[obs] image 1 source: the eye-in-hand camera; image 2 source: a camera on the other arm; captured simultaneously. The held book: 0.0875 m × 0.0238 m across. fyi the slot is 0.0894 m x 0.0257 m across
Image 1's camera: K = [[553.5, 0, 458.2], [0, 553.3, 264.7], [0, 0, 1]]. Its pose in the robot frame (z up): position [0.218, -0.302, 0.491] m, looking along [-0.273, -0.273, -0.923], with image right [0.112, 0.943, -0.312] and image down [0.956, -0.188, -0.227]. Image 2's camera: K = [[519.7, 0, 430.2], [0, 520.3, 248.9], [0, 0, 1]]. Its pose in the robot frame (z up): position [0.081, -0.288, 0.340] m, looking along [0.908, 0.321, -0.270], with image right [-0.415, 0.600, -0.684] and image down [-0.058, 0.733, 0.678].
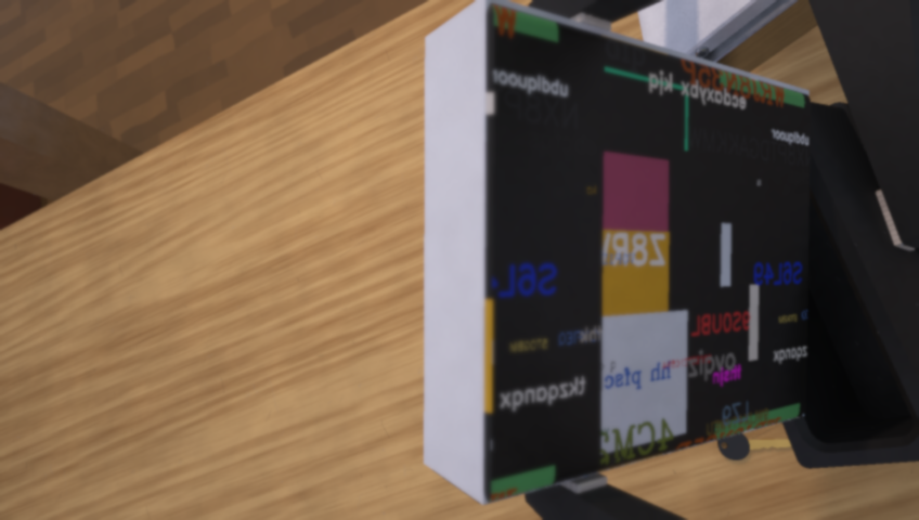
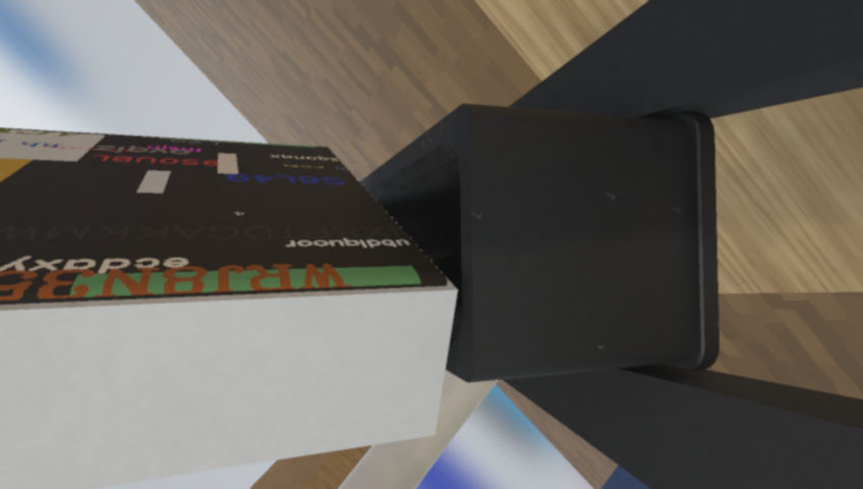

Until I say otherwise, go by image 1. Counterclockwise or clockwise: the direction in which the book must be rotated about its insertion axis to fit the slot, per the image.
counterclockwise
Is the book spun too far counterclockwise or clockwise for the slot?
Clockwise
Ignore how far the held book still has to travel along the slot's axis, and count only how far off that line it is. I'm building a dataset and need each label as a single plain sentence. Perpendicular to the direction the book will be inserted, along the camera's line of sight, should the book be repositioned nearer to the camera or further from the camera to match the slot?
It should be repositioned nearer to the camera.
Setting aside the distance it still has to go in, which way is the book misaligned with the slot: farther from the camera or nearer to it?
Farther
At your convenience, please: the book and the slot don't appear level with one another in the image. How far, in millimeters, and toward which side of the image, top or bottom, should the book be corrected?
Toward the bottom, 8.1 mm
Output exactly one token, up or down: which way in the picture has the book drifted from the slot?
up
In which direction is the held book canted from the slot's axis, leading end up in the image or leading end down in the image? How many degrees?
Down, 3°
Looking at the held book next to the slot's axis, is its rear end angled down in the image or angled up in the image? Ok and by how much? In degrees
Up, 3°
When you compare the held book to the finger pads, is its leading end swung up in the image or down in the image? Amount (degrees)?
0°
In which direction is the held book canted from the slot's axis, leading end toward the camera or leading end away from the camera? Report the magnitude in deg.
Toward, 1°
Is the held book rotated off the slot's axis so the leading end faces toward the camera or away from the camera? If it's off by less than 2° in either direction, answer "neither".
neither
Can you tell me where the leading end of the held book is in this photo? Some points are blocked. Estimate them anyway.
(765, 255)
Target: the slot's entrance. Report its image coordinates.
(790, 281)
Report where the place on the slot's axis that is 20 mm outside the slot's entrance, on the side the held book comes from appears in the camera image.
(751, 287)
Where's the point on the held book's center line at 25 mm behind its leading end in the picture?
(711, 255)
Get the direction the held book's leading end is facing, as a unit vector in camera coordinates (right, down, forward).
[0.86, -0.01, 0.52]
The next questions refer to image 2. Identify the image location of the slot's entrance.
(383, 248)
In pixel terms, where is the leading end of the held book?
(364, 245)
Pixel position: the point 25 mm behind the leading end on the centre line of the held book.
(231, 246)
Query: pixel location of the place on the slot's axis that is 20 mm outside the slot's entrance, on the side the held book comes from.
(289, 249)
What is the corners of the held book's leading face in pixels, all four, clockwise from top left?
(329, 148), (455, 288), (433, 432), (325, 226)
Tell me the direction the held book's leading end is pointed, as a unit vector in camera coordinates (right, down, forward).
[0.93, -0.01, 0.37]
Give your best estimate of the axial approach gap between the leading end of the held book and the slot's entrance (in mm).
5.8 mm
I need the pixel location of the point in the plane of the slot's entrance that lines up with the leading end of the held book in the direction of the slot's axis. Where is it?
(392, 244)
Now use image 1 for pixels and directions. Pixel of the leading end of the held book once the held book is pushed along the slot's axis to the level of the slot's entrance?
(776, 254)
